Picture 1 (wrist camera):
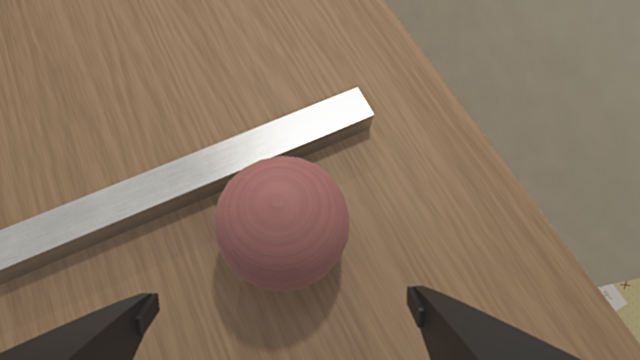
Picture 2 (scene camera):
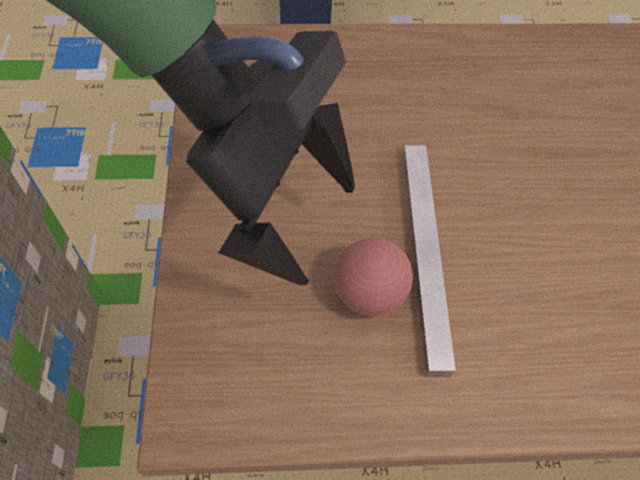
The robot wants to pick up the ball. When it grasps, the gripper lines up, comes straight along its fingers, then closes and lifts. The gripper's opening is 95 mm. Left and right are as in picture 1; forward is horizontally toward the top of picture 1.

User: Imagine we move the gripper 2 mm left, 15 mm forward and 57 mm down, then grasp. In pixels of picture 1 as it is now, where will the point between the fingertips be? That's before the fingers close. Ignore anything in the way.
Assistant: (287, 281)

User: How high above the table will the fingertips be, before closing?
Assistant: 27 mm

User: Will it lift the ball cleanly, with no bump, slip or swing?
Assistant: No.
